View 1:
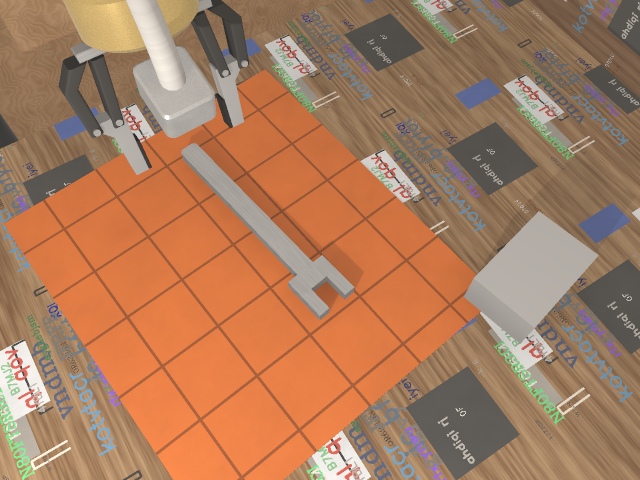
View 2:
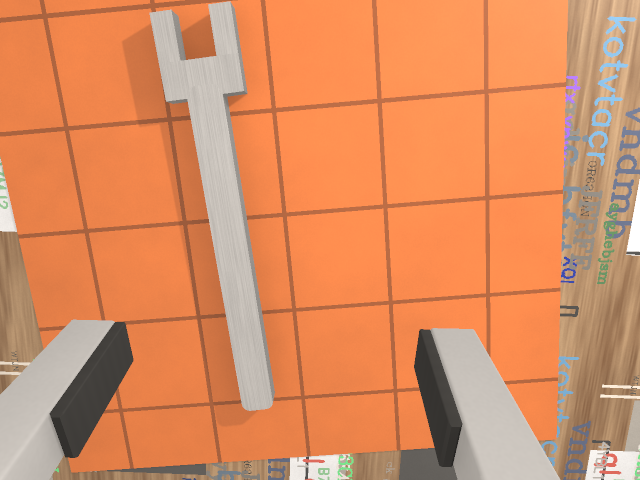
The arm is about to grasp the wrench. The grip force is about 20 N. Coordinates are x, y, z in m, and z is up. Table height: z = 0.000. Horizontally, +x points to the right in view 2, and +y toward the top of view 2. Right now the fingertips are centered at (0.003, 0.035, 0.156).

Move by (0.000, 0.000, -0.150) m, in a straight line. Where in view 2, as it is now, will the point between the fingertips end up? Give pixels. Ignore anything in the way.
(304, 227)

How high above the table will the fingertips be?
0.006 m

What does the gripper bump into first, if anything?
The wrench

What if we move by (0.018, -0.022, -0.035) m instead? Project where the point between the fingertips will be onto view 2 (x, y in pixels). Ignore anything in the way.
(347, 363)

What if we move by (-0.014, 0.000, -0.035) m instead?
(240, 293)

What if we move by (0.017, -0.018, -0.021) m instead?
(344, 373)

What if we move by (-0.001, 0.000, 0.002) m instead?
(268, 347)

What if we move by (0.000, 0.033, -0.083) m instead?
(295, 174)

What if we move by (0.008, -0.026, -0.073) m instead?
(314, 327)

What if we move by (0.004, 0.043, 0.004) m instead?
(288, 138)
